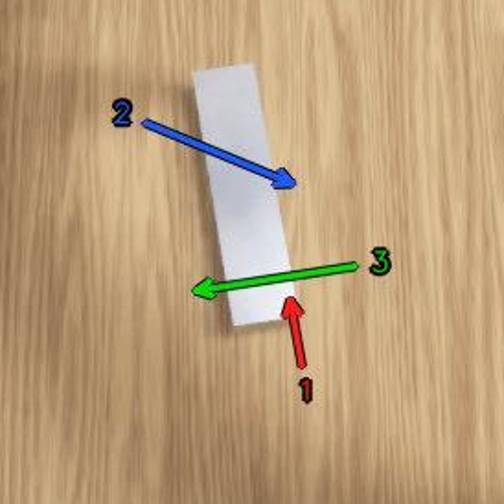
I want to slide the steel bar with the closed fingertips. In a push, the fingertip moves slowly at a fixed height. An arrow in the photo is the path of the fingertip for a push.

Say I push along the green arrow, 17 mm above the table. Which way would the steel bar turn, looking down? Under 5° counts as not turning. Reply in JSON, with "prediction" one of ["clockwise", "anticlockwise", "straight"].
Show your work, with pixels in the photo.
The push goes from [355, 266] to [196, 290].
In the photo, it goes mostly left.
The center of mass is at [243, 196].
The push's line passes below the center of mass.
Pushing left, below the center of mass, turns it clockwise.
Answer: {"prediction": "clockwise"}
